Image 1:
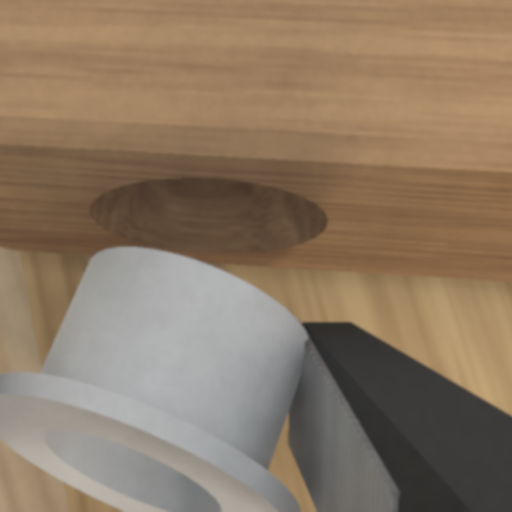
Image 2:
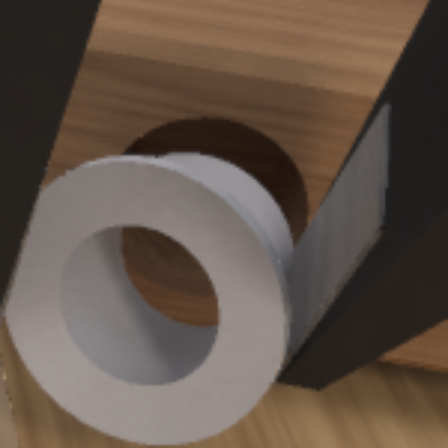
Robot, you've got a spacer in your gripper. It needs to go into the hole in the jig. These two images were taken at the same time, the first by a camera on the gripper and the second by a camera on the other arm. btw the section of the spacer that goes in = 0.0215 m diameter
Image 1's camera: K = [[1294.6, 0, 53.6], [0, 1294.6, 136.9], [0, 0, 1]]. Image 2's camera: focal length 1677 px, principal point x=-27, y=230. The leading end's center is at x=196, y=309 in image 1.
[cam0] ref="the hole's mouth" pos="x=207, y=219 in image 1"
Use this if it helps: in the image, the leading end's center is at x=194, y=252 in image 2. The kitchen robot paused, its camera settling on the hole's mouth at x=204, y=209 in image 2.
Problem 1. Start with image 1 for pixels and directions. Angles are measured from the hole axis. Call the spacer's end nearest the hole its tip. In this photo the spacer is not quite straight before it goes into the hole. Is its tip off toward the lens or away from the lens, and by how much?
Away from the lens, 8°

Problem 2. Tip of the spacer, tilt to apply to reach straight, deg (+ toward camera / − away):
8°

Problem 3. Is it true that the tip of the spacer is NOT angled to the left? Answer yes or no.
yes

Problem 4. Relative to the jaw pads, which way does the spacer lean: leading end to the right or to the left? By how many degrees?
Right, 23°
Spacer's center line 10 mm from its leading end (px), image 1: x=157, y=408
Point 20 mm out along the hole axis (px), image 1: x=198, y=435
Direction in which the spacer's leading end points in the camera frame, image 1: [0.39, -0.81, 0.43]
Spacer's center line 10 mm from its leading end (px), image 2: x=160, y=284
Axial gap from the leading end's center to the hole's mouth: 8.6 mm
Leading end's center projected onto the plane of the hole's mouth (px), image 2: x=198, y=213
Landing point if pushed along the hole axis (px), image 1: x=200, y=220
